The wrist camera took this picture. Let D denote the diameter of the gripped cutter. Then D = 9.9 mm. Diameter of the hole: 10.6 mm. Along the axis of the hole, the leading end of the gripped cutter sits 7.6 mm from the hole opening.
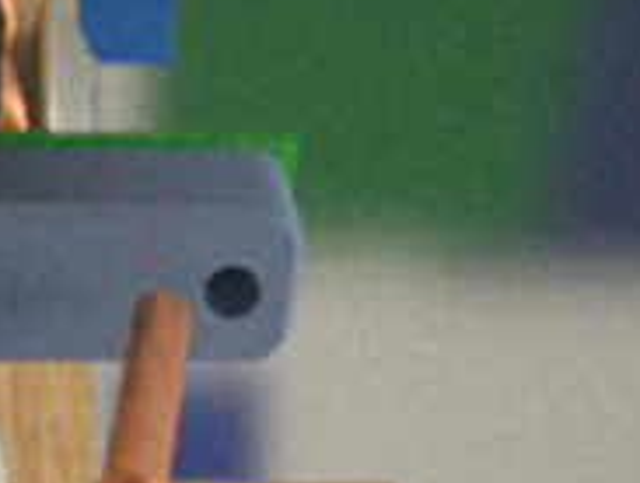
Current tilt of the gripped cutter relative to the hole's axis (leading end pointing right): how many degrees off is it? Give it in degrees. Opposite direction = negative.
9

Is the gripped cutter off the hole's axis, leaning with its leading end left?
No

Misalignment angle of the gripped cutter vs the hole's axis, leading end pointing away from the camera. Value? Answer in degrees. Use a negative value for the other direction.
-8

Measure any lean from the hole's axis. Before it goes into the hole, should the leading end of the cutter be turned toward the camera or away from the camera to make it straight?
away

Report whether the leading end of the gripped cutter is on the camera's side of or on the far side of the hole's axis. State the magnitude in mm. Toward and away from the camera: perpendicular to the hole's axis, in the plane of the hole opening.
2.9 mm to the camera's side

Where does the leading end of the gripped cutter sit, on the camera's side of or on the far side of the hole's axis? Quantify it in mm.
2.9 mm to the camera's side
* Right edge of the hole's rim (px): (259, 290)
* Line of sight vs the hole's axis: 30 degrees
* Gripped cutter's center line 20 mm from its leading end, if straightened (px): (165, 377)
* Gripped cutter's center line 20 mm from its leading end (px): (149, 391)
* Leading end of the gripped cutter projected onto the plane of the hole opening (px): (162, 288)
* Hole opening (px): (230, 293)
